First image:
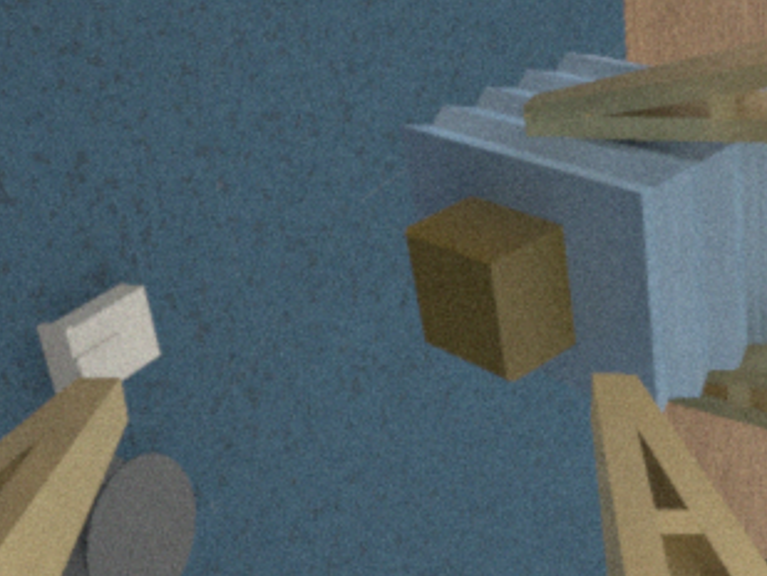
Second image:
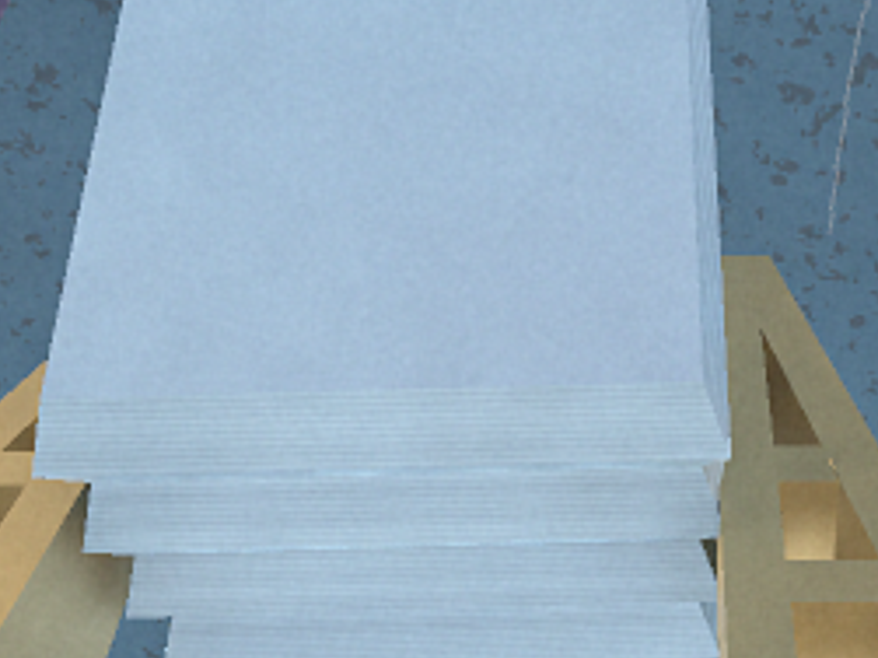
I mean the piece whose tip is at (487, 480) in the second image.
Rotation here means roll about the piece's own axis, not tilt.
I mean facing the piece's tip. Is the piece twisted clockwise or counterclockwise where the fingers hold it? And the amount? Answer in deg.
clockwise, 1°

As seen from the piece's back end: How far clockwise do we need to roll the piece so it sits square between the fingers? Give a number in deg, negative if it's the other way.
+1
